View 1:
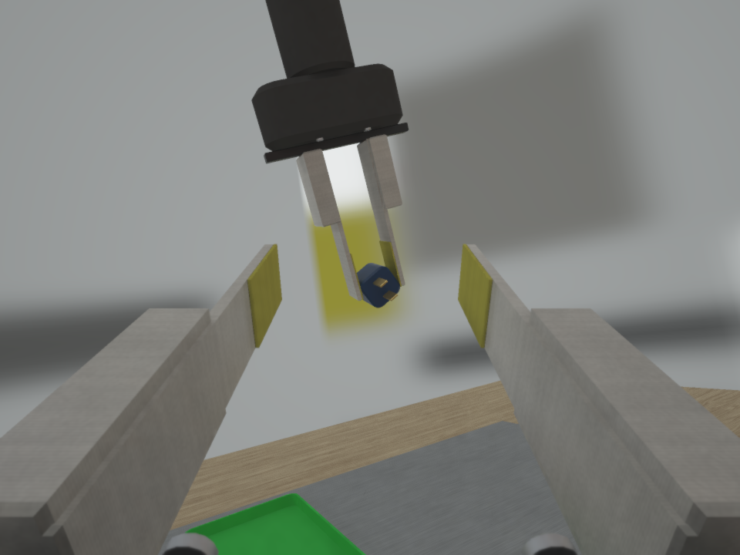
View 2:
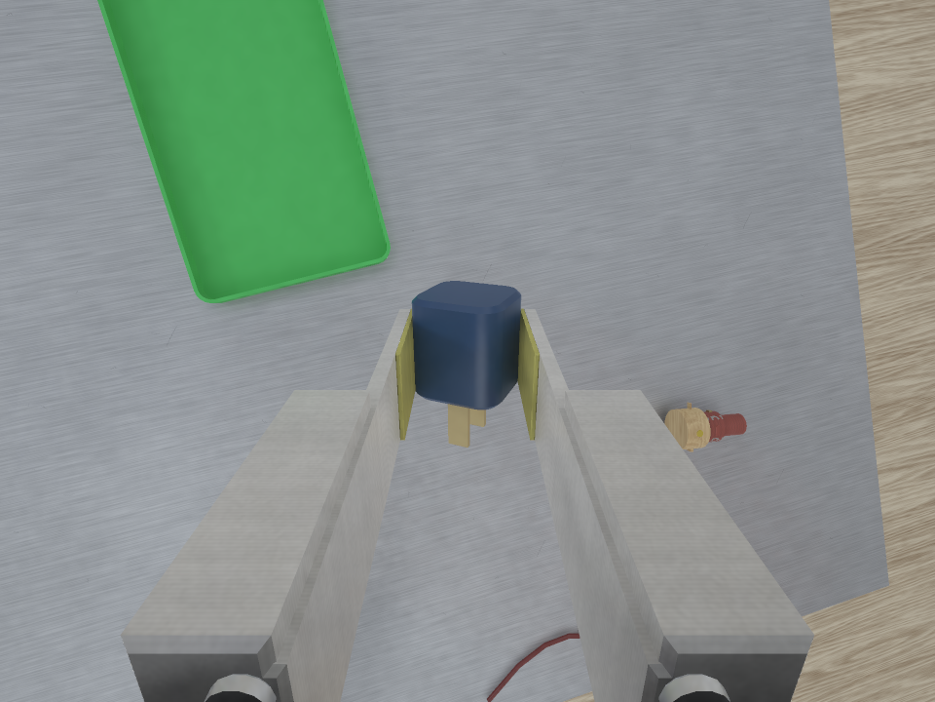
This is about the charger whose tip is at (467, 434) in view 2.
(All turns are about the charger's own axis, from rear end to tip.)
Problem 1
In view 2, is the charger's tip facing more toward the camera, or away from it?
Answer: away
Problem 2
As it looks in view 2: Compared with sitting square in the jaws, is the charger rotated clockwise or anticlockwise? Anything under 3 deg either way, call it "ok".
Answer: clockwise
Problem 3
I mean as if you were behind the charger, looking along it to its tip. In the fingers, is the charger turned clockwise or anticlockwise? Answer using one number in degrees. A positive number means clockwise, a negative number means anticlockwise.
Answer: +23.1
